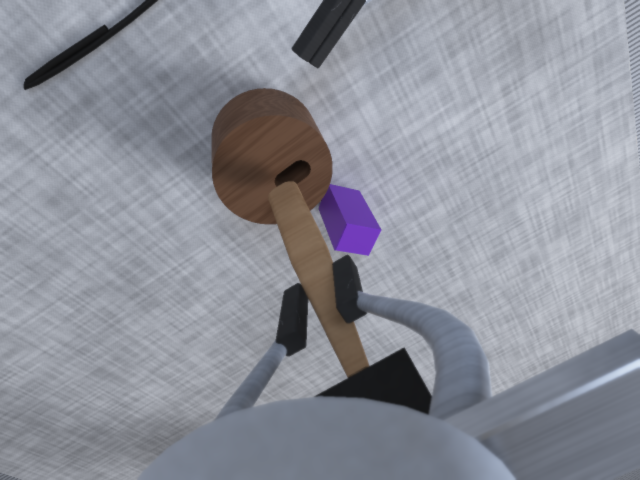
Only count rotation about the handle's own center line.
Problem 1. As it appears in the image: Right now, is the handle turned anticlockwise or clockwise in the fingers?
clockwise
